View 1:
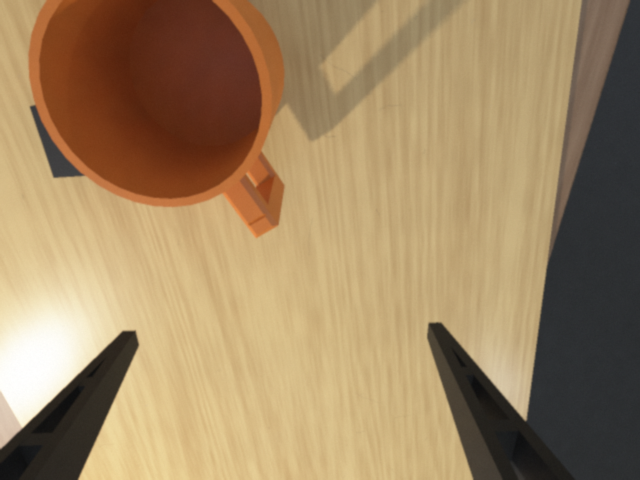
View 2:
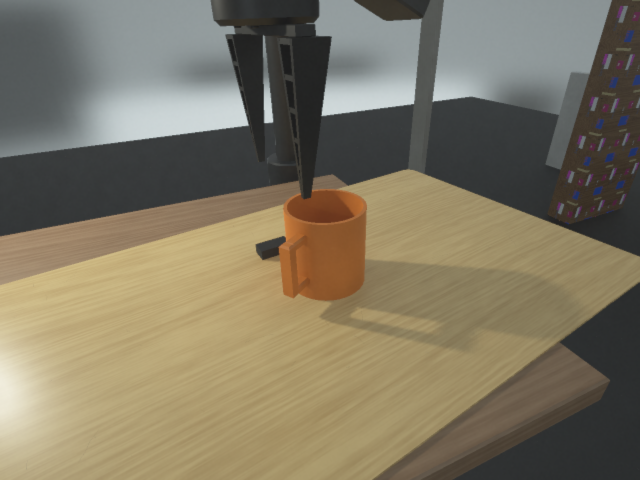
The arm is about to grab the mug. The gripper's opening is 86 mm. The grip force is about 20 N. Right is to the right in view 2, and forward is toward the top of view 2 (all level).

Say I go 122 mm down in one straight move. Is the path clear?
Yes.
